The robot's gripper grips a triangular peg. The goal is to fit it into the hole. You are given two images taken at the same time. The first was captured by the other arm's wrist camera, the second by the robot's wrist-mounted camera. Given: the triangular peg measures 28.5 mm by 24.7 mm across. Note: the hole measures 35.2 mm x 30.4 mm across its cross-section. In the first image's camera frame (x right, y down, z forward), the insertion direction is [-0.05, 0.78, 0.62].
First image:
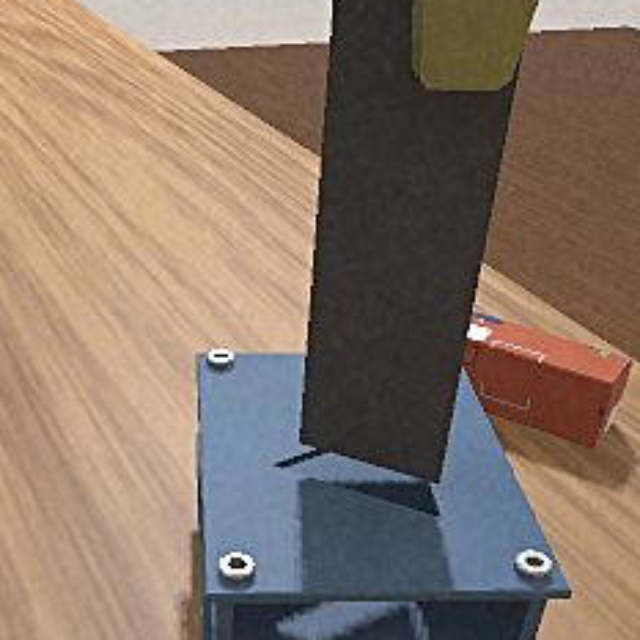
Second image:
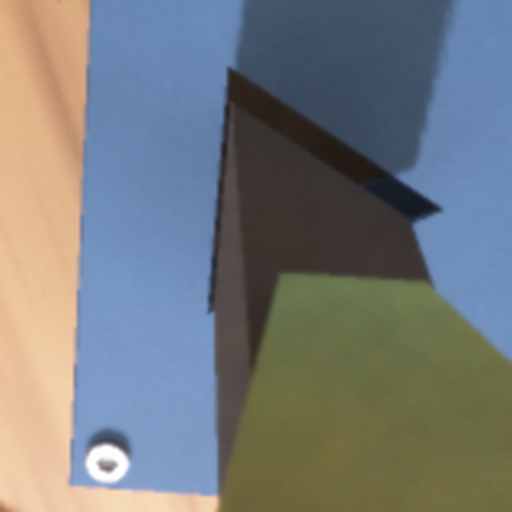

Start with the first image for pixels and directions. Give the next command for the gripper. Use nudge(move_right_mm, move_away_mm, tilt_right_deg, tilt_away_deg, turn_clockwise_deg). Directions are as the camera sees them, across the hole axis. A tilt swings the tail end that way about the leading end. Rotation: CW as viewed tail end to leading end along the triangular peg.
nudge(-1.3, -0.3, 0, 0, 0)

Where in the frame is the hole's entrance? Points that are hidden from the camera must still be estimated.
[372, 464]

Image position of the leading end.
[382, 442]

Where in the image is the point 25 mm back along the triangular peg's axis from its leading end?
[399, 325]

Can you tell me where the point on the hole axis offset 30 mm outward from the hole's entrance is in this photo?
[392, 326]

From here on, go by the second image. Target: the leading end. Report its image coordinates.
[284, 211]

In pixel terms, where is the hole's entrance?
[292, 199]

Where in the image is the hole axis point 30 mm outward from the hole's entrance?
[305, 284]

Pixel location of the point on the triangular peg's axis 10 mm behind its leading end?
[288, 238]

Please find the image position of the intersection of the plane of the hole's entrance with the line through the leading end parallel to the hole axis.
[283, 198]

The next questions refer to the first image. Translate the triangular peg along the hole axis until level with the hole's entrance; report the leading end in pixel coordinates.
[379, 464]

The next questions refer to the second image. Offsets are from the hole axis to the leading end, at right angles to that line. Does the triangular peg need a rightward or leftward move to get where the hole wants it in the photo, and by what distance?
Rightward, 1.3 mm
